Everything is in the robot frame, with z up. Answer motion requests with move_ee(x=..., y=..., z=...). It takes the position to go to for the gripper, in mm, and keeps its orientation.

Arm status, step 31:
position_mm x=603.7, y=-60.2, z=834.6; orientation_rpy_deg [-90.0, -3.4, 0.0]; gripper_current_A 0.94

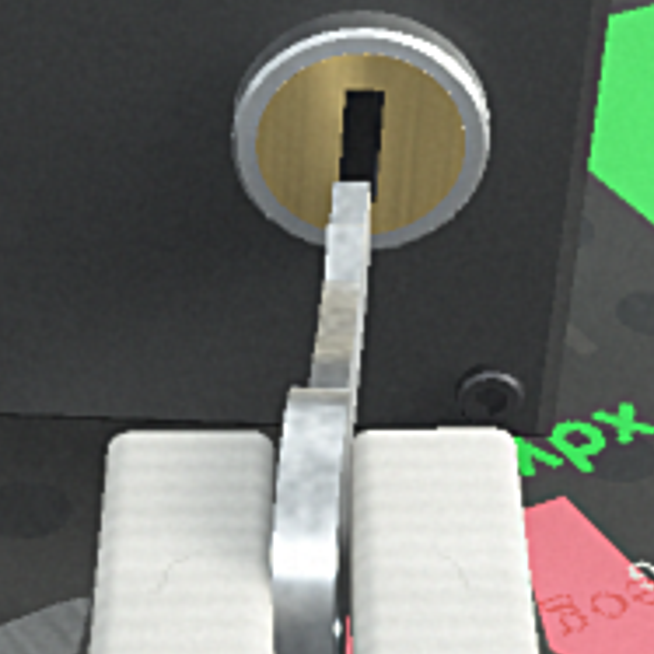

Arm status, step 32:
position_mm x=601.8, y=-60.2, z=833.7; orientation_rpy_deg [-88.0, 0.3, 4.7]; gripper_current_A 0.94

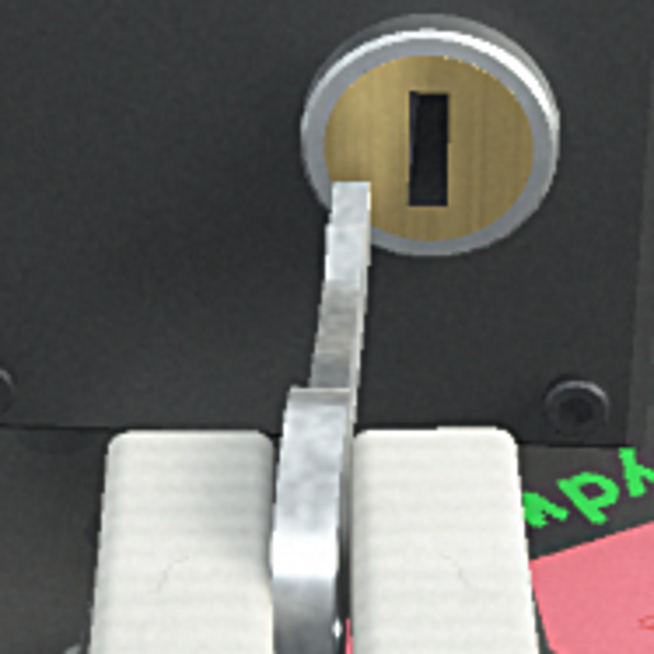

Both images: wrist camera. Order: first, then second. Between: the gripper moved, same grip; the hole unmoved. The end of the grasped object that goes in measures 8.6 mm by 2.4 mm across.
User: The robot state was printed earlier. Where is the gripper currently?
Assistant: x=601.8, y=-60.2, z=833.7
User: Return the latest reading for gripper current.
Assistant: 0.94 A
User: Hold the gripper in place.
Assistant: move_ee(x=601.8, y=-60.2, z=833.7)
